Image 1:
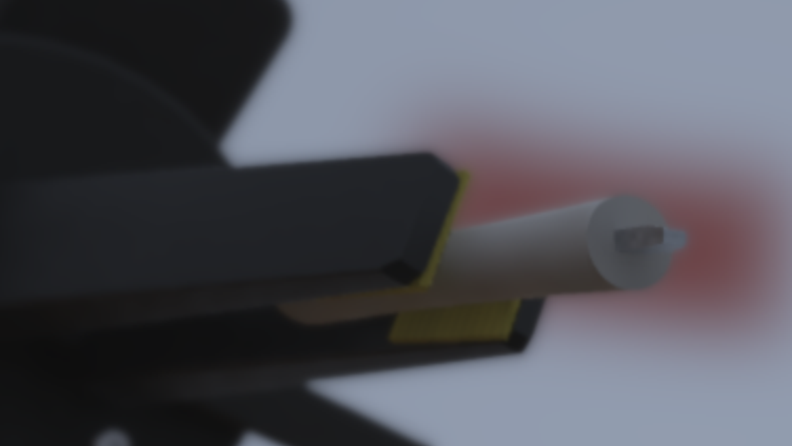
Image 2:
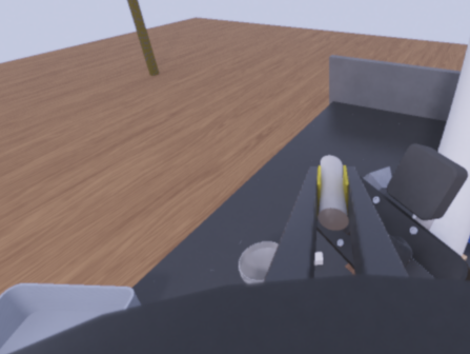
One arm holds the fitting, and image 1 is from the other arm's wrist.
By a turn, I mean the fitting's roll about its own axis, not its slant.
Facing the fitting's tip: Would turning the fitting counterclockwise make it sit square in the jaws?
no
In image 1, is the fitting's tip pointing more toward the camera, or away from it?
toward
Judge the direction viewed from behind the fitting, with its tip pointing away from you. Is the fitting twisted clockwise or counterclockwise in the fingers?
clockwise
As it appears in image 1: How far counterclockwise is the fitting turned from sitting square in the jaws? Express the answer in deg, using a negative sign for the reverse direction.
25
